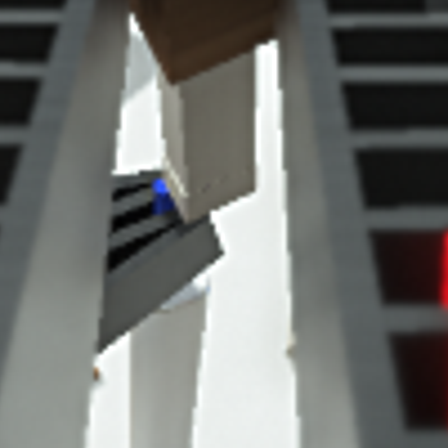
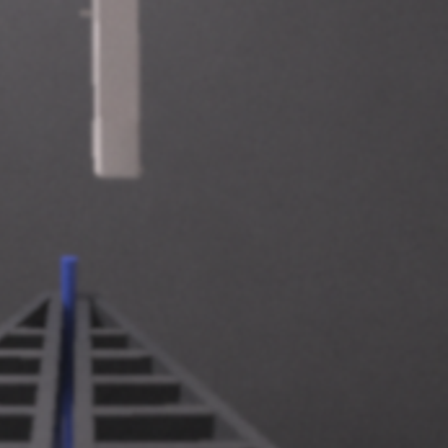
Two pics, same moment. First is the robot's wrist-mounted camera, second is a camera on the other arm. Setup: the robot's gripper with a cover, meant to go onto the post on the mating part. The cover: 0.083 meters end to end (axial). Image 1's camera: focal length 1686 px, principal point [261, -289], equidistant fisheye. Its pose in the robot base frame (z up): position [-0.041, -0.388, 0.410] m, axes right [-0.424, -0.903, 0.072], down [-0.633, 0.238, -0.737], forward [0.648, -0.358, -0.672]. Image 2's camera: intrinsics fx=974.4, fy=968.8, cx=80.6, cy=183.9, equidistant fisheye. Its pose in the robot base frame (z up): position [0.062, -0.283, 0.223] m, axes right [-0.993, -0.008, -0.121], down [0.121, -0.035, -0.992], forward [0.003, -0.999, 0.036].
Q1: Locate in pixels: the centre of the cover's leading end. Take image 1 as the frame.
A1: [210, 186]
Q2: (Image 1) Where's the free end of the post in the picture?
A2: [174, 182]
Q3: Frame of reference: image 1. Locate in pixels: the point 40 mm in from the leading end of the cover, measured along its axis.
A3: [205, 36]
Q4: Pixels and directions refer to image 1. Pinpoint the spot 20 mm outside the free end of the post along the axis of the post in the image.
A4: [177, 116]
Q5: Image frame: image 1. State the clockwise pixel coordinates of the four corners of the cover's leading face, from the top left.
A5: [162, 181], [233, 149], [257, 192], [186, 225]
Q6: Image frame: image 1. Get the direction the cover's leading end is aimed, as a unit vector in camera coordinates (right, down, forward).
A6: [-0.01, 0.63, 0.78]
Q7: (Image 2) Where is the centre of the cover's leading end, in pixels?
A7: [117, 174]
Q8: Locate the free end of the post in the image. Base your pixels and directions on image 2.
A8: [69, 258]
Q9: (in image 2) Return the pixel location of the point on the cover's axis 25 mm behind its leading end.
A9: [115, 21]
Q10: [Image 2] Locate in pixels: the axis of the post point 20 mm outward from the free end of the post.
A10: [69, 135]
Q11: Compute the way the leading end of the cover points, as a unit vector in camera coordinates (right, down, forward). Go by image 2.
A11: [0.01, 1.00, 0.08]
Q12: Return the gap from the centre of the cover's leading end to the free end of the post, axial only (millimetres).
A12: 13.7 mm
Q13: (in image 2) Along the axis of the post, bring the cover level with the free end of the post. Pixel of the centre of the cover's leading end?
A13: [117, 257]
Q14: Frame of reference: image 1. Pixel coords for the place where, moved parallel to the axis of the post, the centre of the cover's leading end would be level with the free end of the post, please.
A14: [206, 227]
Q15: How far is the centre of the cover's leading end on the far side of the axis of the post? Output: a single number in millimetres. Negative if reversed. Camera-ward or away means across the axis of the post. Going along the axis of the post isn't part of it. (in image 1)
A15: -6.3
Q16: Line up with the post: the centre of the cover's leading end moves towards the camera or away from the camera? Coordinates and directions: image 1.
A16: Away
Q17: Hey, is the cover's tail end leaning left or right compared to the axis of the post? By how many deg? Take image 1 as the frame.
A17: Left, 3.1 degrees
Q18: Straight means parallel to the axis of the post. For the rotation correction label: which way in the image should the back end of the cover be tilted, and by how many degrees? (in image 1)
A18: Right, 3.1°
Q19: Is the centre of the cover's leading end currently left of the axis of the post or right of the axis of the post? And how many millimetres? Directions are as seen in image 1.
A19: Right, 4.7 mm
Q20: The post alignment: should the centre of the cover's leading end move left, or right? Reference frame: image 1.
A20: Left
